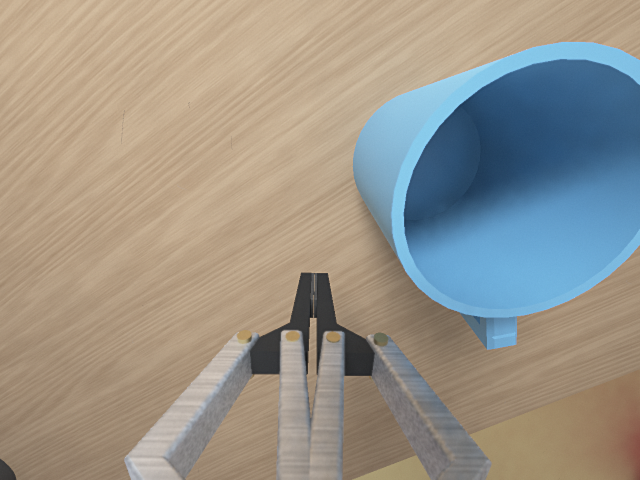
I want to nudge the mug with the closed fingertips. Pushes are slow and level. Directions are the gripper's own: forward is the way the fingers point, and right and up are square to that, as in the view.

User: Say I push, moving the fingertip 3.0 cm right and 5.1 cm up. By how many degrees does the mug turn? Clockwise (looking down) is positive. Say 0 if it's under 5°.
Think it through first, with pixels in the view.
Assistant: The push goes from [314, 281] to [388, 176].
In the view, it goes mostly up.
The center of mass is at [447, 186]. Projected to the push's height, it's at [464, 194].
The push's line passes left of the center of mass.
Pushing up, left of the center of mass, turns it clockwise.
Answer: 28

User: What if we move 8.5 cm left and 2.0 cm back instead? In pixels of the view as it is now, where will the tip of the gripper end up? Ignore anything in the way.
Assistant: [105, 301]

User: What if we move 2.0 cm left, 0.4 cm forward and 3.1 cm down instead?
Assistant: [275, 327]
